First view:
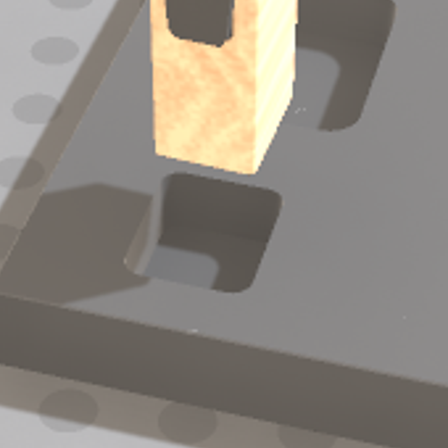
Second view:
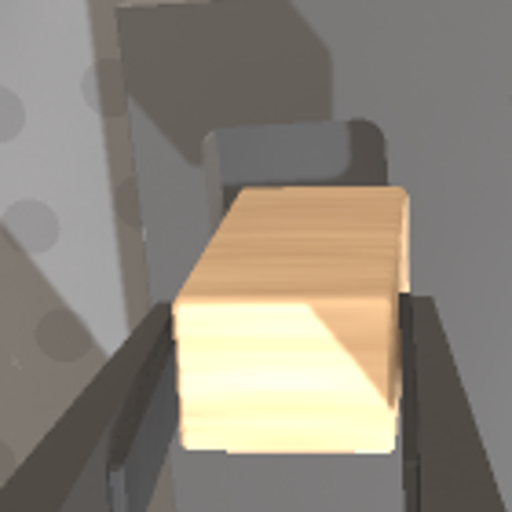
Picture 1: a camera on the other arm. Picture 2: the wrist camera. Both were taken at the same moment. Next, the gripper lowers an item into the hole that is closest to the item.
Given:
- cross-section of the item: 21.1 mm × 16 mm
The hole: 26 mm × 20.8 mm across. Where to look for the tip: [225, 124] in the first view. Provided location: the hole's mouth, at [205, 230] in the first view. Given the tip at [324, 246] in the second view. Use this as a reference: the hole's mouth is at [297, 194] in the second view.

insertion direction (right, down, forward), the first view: [-0.03, 0.67, 0.74]
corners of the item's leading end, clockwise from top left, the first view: [199, 76], [289, 95], [251, 175], [157, 154]
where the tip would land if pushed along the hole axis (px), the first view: [223, 212]
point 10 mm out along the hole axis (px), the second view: [289, 217]
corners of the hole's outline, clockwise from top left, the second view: [199, 129], [383, 117], [394, 259], [214, 269]
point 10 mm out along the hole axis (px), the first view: [205, 182]
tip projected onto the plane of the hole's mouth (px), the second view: [334, 203]
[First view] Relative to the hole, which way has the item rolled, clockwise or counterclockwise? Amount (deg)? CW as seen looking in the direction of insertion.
clockwise, 2.8 degrees
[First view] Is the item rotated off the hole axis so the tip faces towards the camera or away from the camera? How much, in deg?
away, 1.6 degrees
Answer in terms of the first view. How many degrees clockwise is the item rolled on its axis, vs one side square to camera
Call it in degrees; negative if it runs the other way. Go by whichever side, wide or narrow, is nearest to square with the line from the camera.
17.7
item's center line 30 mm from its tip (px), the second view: [292, 348]
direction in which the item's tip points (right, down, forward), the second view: [0.07, -0.20, 0.98]
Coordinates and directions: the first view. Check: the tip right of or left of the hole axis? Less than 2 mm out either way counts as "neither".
right
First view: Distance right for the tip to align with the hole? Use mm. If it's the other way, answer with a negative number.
-2.8
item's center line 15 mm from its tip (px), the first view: [225, 44]
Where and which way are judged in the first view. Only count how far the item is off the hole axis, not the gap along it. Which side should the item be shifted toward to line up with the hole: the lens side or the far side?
the lens side
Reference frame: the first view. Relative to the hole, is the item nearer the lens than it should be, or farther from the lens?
Farther
